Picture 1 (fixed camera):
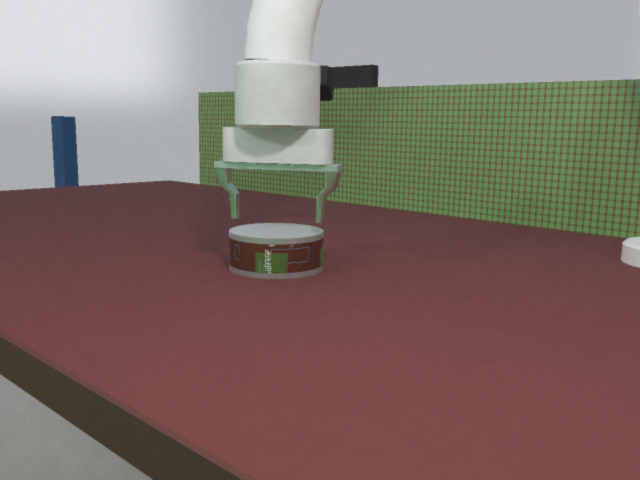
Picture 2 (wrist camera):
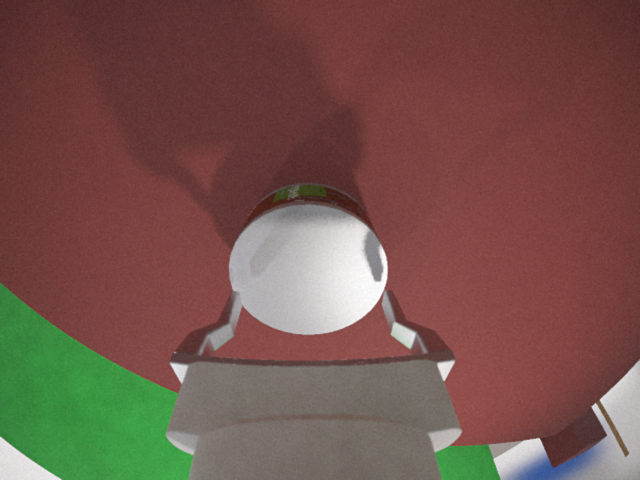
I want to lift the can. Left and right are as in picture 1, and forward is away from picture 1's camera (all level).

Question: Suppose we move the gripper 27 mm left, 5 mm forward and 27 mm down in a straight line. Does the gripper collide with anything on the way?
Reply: Yes
